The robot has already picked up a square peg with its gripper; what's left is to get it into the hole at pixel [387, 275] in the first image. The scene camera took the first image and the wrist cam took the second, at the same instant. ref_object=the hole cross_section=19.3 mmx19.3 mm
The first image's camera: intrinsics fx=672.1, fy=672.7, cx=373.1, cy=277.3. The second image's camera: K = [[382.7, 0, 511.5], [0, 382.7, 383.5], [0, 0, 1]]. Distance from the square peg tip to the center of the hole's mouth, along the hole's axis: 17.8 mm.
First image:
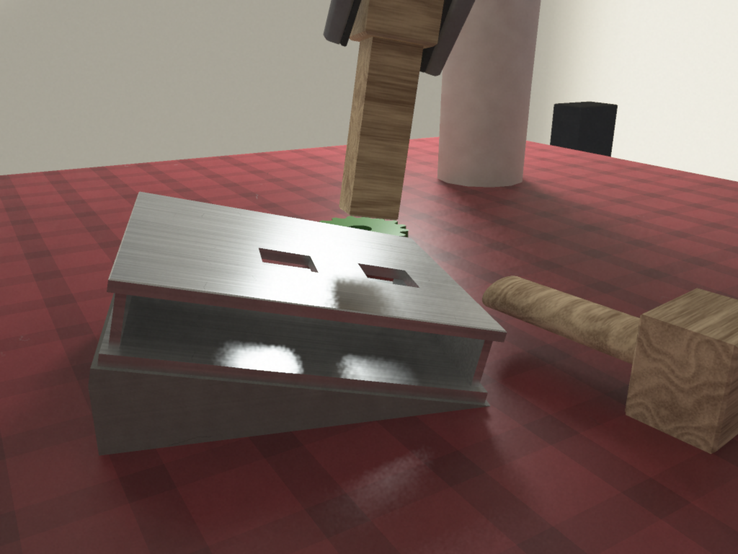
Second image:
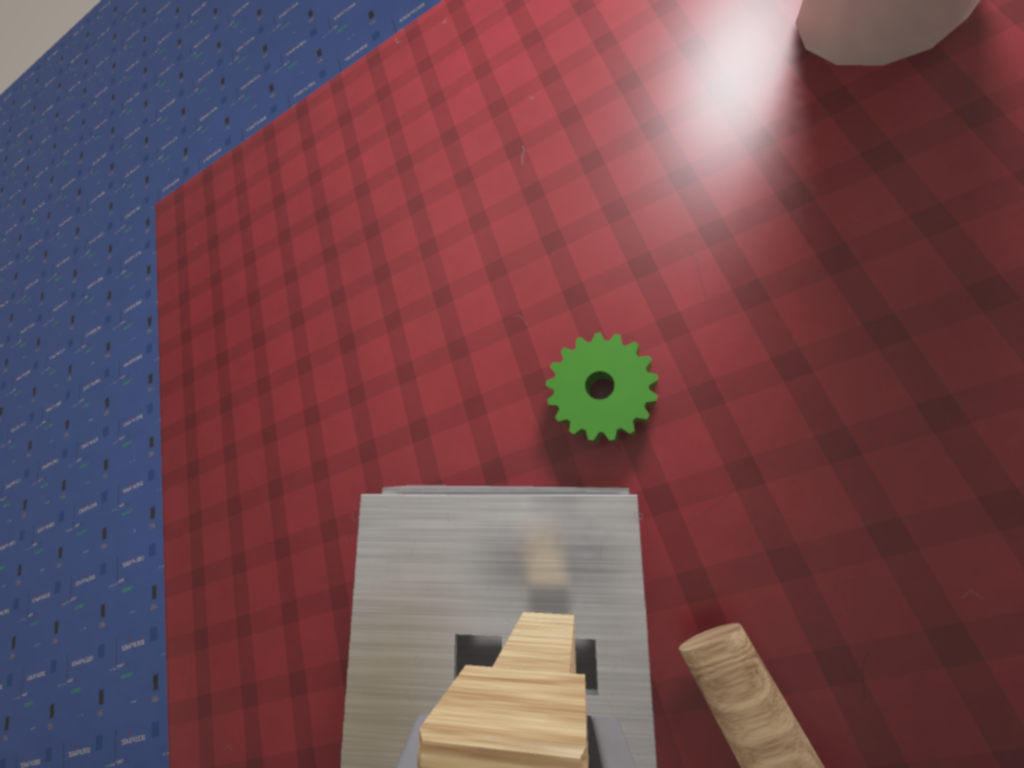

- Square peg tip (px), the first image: [367, 214]
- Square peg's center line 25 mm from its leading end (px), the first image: [376, 147]
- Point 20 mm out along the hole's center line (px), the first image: [401, 223]
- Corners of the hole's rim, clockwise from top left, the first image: [357, 262], [404, 270], [420, 288], [369, 280]
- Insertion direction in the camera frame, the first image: [-0.23, 0.93, 0.29]
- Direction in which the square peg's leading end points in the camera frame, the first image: [-0.14, 0.97, 0.22]
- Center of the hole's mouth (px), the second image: [572, 666]
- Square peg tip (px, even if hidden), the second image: [549, 642]
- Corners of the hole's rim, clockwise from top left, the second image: [546, 637], [595, 639], [598, 695], [547, 693]
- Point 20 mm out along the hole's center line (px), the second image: [575, 695]
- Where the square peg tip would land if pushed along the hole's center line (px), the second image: [549, 622]
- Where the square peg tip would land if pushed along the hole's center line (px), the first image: [357, 258]

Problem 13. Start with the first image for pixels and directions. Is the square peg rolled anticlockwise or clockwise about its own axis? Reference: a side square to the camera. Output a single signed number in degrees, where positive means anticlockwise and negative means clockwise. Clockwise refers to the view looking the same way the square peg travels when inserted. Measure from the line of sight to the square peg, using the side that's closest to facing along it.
16

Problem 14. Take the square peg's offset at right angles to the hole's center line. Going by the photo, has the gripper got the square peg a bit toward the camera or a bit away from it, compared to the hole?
A bit away from the camera, 11.7 mm.

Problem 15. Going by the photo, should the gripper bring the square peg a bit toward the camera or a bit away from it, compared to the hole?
A bit toward the camera, 11.7 mm.

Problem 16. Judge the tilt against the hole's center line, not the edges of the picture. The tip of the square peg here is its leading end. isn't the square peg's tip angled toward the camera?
yes

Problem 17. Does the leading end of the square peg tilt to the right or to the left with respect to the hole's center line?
Right

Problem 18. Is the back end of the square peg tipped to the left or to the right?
left

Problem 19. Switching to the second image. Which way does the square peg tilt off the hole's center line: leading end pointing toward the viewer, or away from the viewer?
Away

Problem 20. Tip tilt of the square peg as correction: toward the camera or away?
As correction, the tip should be tilted 6° toward the camera.
